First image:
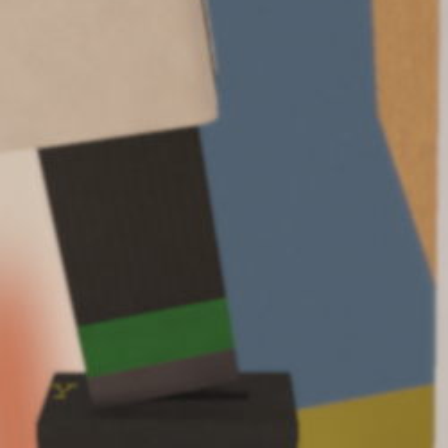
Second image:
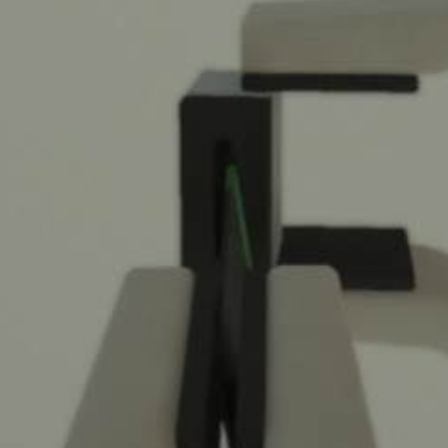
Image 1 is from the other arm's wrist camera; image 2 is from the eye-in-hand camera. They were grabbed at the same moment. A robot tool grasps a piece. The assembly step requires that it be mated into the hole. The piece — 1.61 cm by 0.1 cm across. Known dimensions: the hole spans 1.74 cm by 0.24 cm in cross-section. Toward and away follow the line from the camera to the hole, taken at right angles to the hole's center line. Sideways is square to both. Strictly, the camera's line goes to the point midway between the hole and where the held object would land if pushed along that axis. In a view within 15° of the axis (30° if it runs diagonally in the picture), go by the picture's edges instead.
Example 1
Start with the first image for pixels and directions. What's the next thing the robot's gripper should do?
Swing the piece's rear end 9 deg right and 5 deg to the far side, pivoting on its leading end. Roll it 8 deg clockwise, as seen from its rear end. Shift the piece 0.0027 m to the far side. Then guide it straight in.
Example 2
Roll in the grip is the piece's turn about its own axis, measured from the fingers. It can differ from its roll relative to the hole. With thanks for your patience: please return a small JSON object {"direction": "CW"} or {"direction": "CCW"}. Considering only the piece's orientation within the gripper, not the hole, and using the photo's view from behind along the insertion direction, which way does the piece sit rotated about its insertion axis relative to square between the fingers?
{"direction": "CCW"}
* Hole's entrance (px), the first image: [169, 394]
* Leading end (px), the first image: [167, 392]
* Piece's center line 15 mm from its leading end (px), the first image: [143, 267]
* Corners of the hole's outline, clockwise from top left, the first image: [92, 389], [247, 389], [248, 398], [90, 398]
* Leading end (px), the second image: [241, 205]
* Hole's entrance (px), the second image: [223, 200]
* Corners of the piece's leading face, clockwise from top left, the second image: [228, 154], [236, 153], [253, 255], [245, 256]
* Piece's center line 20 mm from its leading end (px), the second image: [236, 284]
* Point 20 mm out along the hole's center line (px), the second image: [199, 254]
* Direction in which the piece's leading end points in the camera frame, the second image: [-0.01, -0.28, 0.96]
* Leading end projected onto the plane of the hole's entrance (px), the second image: [242, 201]
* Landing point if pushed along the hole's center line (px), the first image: [167, 405]
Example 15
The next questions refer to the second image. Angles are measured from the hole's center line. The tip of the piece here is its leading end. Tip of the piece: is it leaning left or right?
Left.
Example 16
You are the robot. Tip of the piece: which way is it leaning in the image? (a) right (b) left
b
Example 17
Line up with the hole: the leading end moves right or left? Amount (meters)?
0.0026 m left
